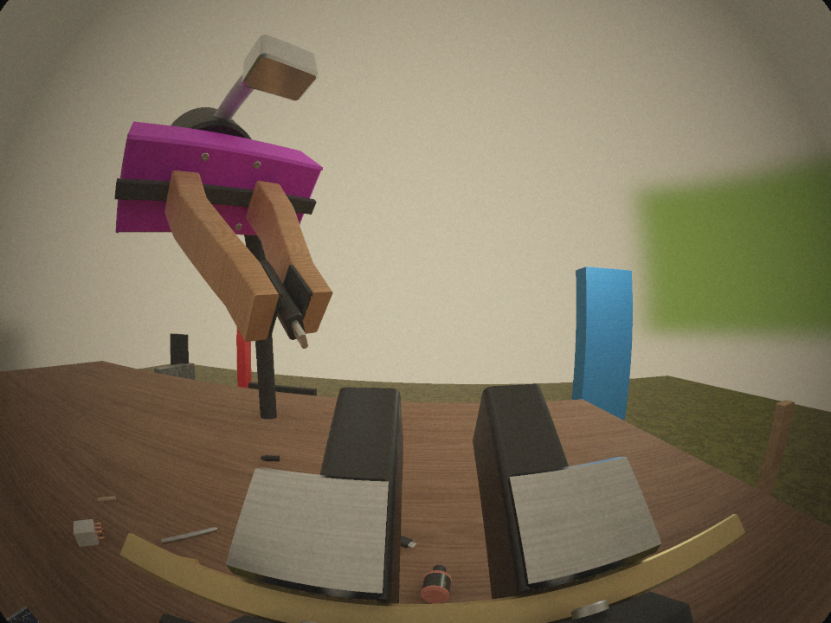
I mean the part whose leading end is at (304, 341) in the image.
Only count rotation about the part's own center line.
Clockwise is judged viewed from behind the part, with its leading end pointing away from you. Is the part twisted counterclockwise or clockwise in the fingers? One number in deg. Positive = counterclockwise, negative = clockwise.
-27
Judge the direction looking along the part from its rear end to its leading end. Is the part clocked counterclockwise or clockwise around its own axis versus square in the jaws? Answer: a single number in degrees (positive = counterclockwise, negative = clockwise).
-27
